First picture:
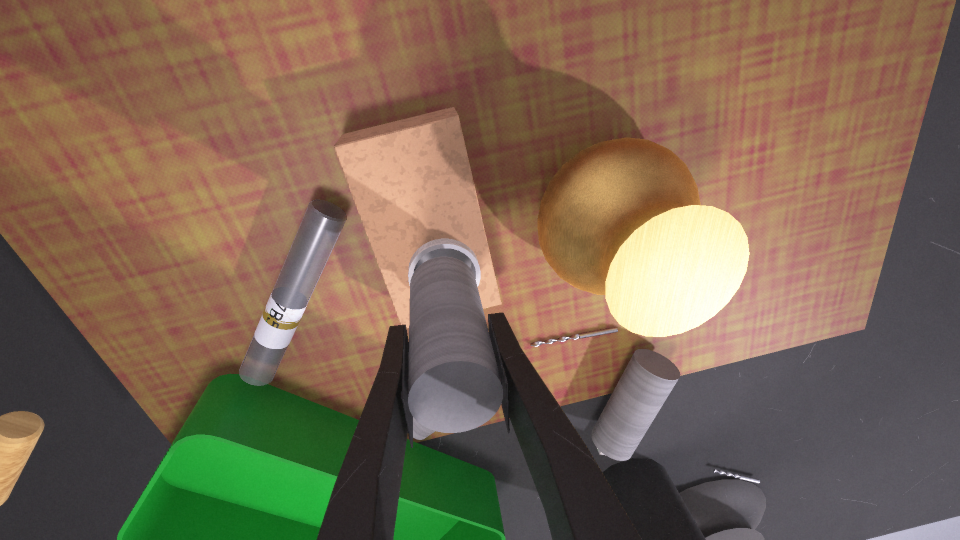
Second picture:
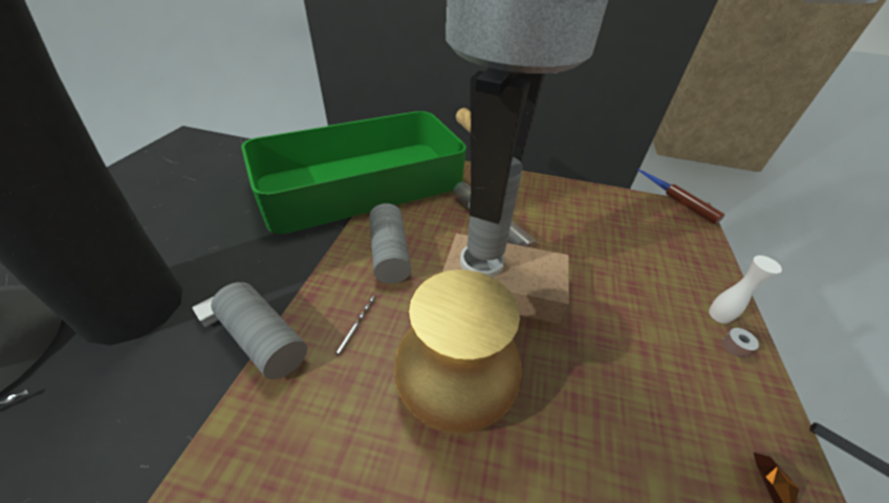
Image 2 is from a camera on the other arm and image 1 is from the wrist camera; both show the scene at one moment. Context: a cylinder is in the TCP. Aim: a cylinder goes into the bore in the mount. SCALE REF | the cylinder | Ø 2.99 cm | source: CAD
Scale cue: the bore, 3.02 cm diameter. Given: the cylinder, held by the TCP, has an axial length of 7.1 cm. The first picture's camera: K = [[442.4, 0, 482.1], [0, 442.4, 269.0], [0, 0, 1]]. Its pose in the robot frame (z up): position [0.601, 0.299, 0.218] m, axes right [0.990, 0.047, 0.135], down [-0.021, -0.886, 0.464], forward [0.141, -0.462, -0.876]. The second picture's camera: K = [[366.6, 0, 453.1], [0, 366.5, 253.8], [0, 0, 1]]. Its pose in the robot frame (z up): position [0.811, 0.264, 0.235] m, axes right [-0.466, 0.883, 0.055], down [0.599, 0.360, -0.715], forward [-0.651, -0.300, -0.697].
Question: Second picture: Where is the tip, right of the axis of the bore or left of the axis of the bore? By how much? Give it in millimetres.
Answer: Right, 2 mm
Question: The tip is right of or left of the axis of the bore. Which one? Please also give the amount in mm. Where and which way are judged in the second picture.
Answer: Right, 2 mm
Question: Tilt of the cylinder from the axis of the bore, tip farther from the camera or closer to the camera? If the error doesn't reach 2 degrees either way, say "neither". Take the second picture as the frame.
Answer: neither
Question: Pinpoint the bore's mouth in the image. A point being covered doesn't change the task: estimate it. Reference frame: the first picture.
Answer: (444, 276)
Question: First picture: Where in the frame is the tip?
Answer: (443, 286)
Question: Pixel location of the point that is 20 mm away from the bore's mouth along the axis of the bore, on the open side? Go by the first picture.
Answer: (447, 298)
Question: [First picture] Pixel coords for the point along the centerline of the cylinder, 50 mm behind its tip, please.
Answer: (451, 355)
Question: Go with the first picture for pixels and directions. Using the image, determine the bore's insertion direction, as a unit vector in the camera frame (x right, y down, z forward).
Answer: [-0.13, -0.46, 0.88]
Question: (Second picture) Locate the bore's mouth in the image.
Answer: (482, 257)
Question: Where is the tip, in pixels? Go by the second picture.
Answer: (486, 246)
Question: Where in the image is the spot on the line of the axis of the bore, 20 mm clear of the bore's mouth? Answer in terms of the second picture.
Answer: (485, 238)
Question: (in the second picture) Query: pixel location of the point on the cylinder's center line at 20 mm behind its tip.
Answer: (489, 226)
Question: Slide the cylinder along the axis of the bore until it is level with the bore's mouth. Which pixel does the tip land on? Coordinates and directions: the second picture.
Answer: (484, 256)
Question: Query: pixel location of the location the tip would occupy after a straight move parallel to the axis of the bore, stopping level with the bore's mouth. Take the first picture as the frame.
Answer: (442, 274)
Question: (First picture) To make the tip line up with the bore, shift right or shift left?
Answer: Right
